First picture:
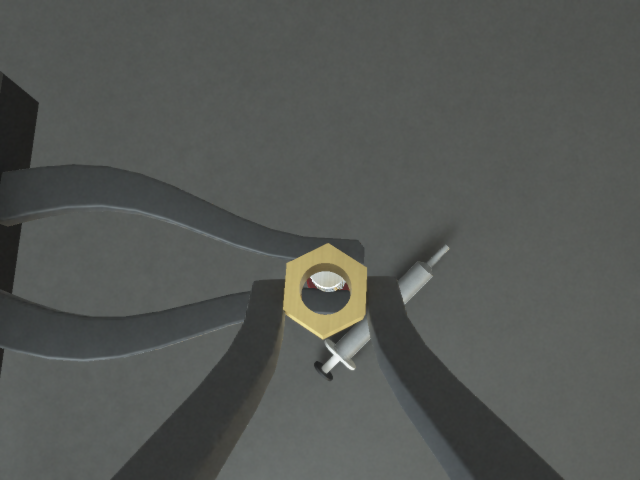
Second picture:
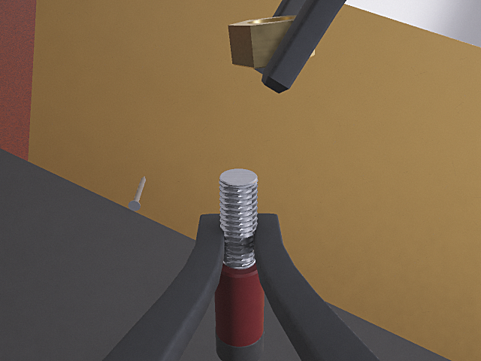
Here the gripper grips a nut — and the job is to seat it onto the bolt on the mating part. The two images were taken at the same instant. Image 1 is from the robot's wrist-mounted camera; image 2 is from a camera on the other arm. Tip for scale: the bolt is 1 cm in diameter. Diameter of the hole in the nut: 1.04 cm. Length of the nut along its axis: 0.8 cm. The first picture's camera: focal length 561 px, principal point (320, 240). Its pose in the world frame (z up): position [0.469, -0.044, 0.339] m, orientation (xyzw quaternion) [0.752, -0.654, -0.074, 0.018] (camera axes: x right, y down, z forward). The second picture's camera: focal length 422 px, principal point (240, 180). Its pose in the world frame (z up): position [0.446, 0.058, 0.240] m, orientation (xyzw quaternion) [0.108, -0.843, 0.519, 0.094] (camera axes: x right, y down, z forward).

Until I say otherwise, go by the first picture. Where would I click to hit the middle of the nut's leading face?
(325, 295)
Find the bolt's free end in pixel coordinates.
(327, 270)
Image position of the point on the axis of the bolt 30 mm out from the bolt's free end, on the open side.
(323, 256)
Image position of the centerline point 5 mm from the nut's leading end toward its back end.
(325, 291)
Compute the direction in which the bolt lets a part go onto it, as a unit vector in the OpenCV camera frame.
[0.04, 0.15, 0.99]
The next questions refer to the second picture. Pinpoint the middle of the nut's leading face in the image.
(273, 60)
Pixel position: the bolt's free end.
(238, 176)
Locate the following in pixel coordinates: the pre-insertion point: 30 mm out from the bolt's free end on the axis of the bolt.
(237, 52)
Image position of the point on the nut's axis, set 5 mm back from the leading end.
(271, 37)
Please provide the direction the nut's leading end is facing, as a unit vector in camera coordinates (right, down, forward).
[0.11, 0.90, 0.41]
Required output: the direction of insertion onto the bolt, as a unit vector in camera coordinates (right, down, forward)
[0.01, 0.90, 0.43]
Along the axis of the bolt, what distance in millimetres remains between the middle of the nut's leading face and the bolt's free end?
28 mm
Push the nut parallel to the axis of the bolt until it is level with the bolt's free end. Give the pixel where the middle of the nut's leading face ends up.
(270, 174)
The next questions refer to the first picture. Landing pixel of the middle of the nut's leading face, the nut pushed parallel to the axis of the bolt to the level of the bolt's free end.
(328, 301)
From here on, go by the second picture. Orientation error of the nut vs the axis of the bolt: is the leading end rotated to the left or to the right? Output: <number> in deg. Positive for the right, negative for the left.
6
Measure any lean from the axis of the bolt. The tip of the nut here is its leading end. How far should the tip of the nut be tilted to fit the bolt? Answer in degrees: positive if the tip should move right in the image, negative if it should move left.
-6°
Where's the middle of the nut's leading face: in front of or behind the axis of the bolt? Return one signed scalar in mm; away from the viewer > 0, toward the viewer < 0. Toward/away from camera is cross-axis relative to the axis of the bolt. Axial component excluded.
1
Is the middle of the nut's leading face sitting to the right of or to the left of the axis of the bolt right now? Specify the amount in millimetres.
Right, 8 mm
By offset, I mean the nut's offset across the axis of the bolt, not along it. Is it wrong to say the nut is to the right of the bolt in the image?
No
